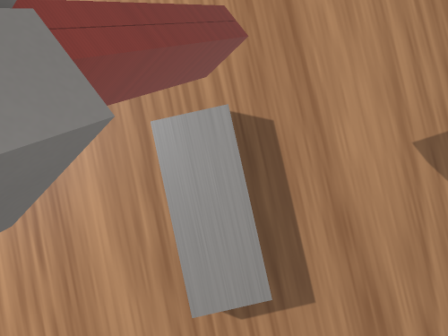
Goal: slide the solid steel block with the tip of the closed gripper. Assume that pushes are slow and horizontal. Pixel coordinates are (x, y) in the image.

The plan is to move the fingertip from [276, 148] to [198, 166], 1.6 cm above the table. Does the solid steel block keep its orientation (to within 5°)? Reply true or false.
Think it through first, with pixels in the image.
In the image, it goes mostly left.
The center of mass is at [211, 207].
The push's line passes above the center of mass.
Pushing left, above the center of mass, turns it counterclockwise.
Answer: false
